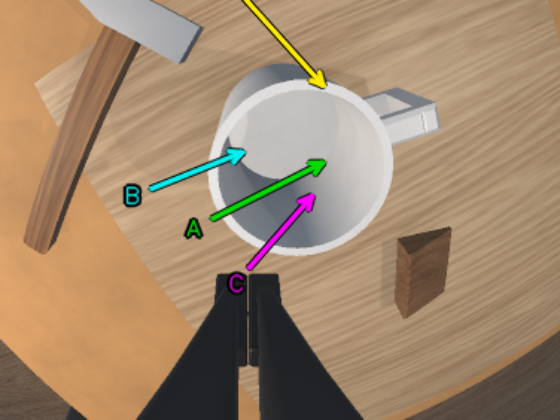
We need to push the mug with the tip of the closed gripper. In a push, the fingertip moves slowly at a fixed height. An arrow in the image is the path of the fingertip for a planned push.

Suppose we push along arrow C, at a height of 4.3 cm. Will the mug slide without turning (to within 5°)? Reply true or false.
false
